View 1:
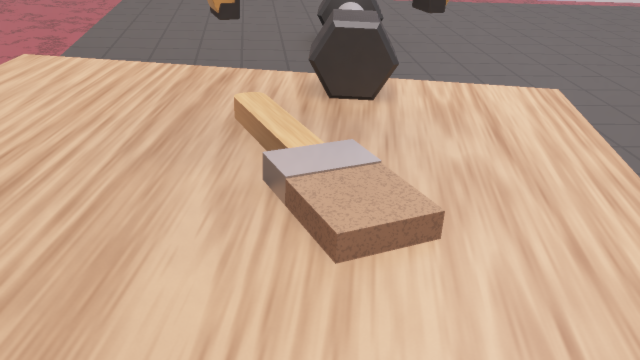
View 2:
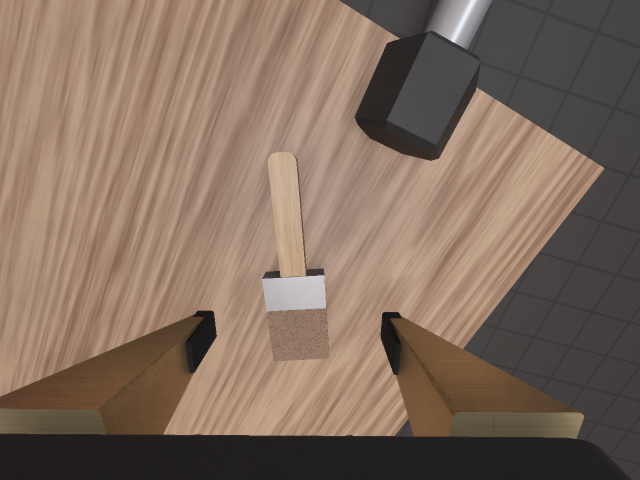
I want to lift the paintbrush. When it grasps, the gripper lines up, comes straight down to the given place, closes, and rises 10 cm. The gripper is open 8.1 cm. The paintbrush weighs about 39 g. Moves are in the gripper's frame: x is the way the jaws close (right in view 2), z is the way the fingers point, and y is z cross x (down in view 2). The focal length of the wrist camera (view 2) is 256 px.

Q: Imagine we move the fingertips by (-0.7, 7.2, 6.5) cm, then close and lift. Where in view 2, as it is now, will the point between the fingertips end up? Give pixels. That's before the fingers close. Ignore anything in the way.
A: (297, 354)

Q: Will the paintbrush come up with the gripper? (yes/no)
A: yes

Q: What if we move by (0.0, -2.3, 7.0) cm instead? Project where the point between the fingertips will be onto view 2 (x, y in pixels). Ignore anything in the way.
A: (305, 240)

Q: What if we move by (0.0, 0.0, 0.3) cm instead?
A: (298, 321)
